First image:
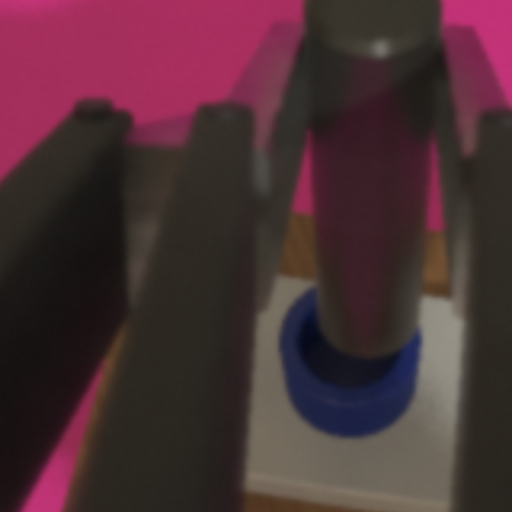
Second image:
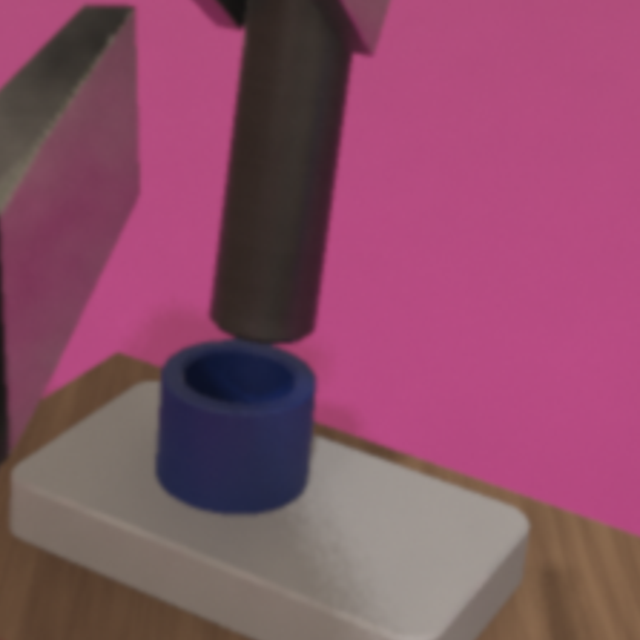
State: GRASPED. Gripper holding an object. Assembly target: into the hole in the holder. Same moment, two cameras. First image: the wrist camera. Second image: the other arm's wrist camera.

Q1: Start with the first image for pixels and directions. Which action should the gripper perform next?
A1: Swing the object's back end 7 degrees toward the viewer, pivoting on its tip. Shift the object 4 mm to the left. Then guide it straight in.
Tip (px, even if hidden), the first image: (368, 317)
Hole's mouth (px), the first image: (350, 338)
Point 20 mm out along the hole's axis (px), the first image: (348, 296)
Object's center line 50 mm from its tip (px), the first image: (371, 156)
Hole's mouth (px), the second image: (239, 374)
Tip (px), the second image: (261, 327)
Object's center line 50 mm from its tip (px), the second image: (294, 71)
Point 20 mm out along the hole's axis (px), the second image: (246, 279)
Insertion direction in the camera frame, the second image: [-0.07, 0.96, 0.28]
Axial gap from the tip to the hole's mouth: 11 mm
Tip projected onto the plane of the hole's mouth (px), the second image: (257, 379)
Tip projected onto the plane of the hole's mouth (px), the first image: (368, 339)
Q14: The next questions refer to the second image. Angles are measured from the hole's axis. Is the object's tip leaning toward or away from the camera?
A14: It's leaning toward the camera.
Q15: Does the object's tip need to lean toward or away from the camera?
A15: It needs to lean away from the camera.
